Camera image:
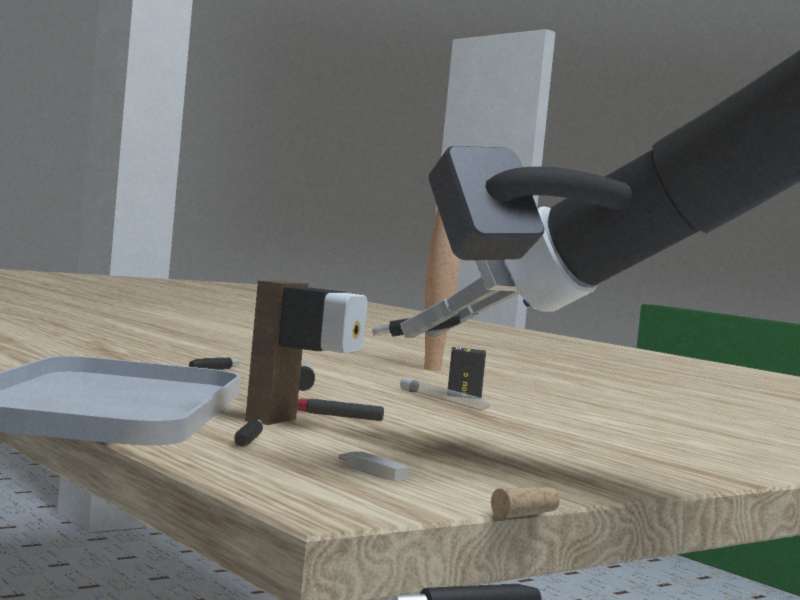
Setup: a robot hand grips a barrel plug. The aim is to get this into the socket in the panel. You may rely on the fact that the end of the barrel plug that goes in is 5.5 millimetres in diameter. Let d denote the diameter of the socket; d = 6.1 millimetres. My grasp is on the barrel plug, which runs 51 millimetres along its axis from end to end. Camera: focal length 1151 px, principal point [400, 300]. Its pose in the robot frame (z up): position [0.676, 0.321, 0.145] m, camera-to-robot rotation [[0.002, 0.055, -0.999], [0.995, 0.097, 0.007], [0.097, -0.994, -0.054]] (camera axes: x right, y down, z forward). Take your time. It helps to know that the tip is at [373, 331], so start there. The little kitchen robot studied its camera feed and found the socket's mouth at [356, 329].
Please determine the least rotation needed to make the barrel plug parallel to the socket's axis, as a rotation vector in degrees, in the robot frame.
[-14, 6, -12]
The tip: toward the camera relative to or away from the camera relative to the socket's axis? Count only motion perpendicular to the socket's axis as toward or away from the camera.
Away
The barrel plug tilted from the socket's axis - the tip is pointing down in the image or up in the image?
Down
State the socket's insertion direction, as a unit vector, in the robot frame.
[-0.39, -0.92, 0.00]
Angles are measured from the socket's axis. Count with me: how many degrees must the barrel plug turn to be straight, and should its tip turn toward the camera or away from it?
11 degrees, away from the camera.
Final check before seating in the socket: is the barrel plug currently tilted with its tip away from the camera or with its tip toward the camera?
It is tilted with its tip 11° toward the camera.
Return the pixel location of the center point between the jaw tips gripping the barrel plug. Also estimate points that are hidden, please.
[417, 331]
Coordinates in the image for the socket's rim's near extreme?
[354, 329]
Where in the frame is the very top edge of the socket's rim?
[356, 324]
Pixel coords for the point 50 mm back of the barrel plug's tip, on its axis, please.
[457, 318]
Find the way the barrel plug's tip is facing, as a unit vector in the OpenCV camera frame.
[-0.97, 0.15, 0.19]
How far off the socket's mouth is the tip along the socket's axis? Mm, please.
9.5 mm
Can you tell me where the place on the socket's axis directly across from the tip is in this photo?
[371, 331]
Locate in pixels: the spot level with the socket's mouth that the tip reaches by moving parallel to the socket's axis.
[358, 329]
